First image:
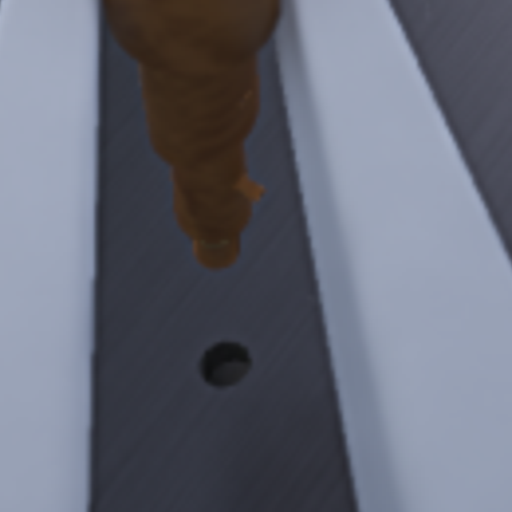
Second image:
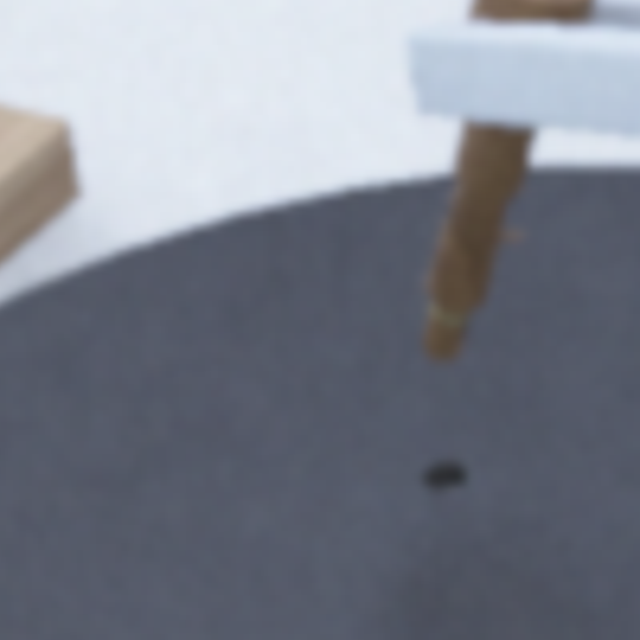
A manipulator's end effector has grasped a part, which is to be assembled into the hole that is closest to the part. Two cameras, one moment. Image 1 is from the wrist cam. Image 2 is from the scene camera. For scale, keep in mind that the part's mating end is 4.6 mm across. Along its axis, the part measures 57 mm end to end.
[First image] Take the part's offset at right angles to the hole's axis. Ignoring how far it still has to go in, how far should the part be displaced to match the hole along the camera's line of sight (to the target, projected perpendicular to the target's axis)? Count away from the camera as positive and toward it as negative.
-1.2 mm

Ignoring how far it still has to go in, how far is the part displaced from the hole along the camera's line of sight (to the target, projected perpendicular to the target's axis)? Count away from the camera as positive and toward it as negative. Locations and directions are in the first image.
+1.2 mm

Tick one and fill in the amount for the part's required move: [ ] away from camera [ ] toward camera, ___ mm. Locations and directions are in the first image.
Toward camera, 1.2 mm

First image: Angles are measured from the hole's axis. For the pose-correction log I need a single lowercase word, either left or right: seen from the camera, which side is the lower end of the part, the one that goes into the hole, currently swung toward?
left

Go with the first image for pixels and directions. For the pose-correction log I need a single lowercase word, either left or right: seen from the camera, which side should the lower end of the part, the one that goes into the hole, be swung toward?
right

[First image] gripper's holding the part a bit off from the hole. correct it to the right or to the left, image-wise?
to the left

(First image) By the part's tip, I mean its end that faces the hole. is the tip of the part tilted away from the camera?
yes

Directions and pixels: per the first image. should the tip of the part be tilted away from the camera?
no
